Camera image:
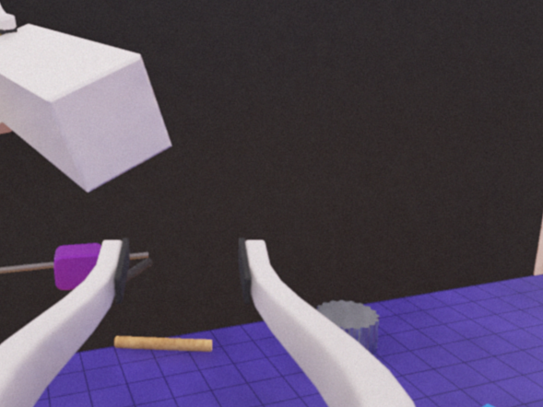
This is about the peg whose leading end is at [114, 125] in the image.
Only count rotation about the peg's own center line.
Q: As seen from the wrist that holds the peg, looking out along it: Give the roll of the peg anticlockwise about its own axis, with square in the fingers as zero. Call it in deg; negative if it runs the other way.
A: -16
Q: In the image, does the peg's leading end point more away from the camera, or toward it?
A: Toward
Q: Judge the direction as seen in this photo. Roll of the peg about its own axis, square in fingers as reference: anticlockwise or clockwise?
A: Anticlockwise
